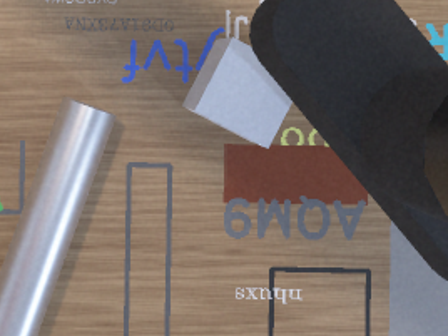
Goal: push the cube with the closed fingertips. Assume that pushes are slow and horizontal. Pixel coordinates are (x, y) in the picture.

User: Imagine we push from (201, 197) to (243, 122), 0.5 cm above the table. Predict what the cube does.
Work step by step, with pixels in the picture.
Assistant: In the picture, it goes mostly up.
The center of mass is at (240, 91). Projected to the push's height, it's at (234, 90).
The push's line passes right of the center of mass.
Pushing up, right of the center of mass, turns it counterclockwise.
Answer: It slides, and turns counterclockwise by about 10° (seen from above).
